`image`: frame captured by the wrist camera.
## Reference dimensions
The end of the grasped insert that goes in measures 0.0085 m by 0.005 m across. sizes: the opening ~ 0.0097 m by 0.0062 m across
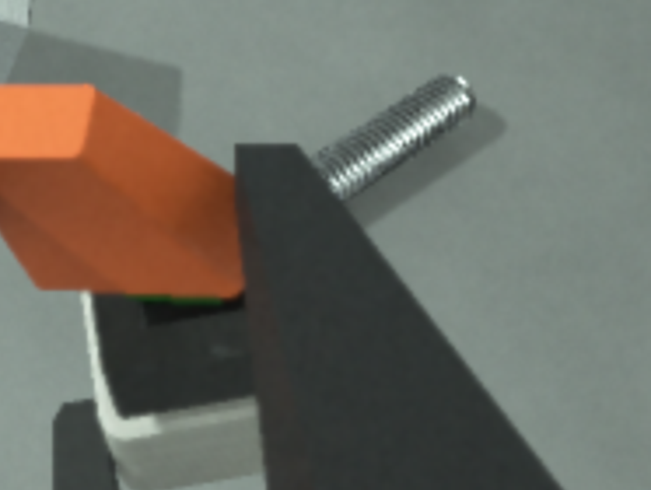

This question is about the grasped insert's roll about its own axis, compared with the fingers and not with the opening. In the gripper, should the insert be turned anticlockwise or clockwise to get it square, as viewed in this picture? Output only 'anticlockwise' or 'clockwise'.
anticlockwise
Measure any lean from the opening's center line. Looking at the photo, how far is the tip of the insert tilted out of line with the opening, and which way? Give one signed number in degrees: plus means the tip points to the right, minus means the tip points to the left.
18°
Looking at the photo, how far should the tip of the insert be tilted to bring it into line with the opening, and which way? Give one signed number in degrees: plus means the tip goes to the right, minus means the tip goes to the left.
-18°
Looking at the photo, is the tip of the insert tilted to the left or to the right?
To the right.
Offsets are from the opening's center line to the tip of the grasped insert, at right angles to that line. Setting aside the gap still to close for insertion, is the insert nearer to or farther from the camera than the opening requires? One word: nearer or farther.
nearer
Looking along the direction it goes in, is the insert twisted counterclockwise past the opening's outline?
No.
